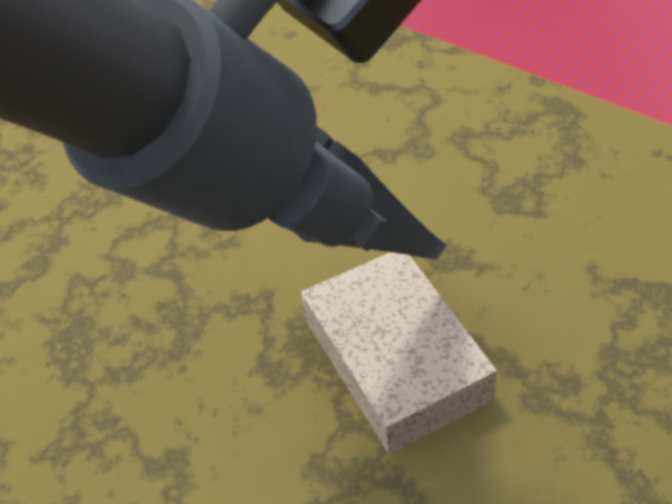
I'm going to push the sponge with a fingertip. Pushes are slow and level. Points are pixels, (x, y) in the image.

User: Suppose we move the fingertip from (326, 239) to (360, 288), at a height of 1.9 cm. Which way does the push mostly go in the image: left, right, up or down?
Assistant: down

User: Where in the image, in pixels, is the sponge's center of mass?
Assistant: (396, 345)

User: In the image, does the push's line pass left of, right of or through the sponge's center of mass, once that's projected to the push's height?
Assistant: Through it

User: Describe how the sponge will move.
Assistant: It slides along with almost no turn.
